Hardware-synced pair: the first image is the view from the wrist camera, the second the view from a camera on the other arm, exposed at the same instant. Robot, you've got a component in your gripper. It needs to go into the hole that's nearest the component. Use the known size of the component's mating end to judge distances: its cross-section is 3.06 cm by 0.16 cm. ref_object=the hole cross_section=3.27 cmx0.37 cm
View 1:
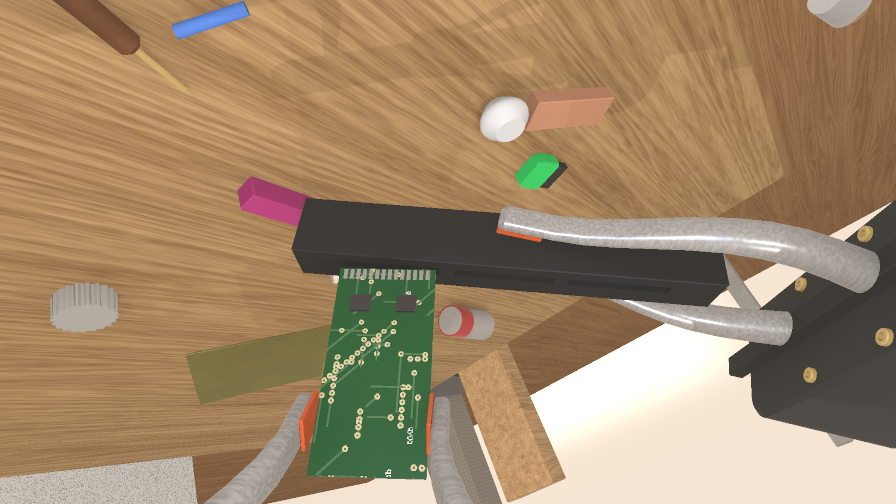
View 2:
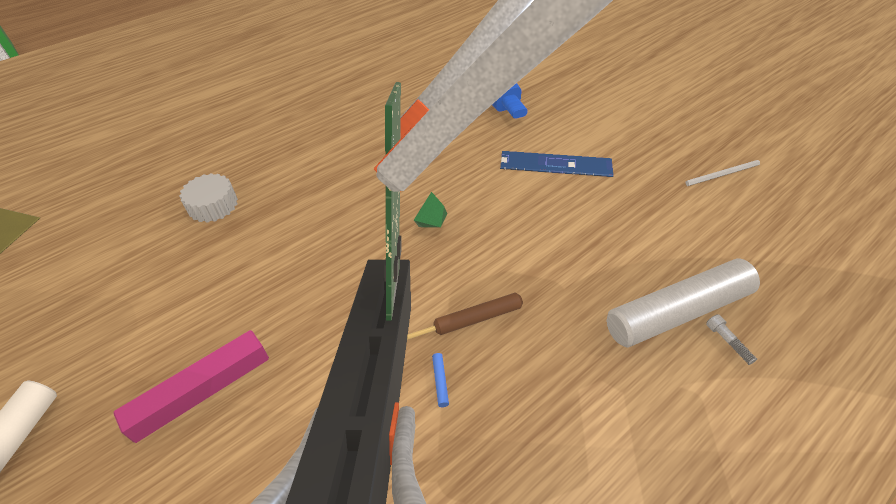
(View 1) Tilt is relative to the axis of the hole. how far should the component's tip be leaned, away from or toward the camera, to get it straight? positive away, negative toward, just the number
-4°

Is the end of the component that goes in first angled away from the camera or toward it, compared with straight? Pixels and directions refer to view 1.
away
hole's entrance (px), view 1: [391, 267]
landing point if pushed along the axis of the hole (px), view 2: [393, 300]
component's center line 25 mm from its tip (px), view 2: [393, 221]

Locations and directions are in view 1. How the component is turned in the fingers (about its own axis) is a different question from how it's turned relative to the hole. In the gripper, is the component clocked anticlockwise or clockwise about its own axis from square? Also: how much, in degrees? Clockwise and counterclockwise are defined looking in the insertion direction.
0°
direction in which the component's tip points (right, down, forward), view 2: [-0.05, 0.88, 0.46]
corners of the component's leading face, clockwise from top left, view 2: [394, 269], [399, 269], [391, 321], [386, 320]
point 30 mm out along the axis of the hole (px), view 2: [378, 212]
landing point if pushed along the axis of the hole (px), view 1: [389, 262]

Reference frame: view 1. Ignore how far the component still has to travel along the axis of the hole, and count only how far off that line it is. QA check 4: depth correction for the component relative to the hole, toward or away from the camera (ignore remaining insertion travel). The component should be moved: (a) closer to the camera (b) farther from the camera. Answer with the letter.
b

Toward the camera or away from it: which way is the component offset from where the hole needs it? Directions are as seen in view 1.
Toward

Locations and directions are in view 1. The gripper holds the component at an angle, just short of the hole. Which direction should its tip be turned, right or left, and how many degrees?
Right, 3 degrees
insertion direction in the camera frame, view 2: [0.00, 0.91, 0.40]
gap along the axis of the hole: 3 mm
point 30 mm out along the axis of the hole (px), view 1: [376, 354]
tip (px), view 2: [393, 293]
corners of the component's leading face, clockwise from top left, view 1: [340, 267], [435, 269], [436, 272], [341, 270]
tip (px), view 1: [388, 269]
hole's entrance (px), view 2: [383, 300]
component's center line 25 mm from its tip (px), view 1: [380, 342]
